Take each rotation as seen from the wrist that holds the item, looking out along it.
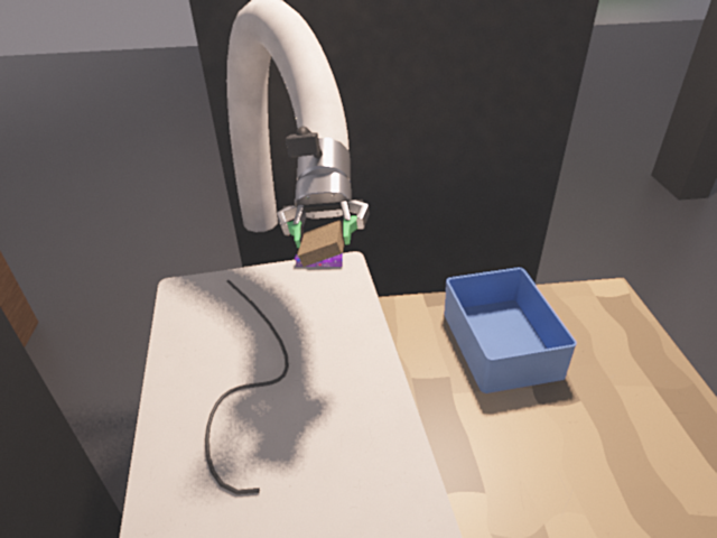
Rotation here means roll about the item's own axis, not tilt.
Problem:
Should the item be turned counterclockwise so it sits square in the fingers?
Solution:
yes
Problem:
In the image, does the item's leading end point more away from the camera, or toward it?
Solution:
toward
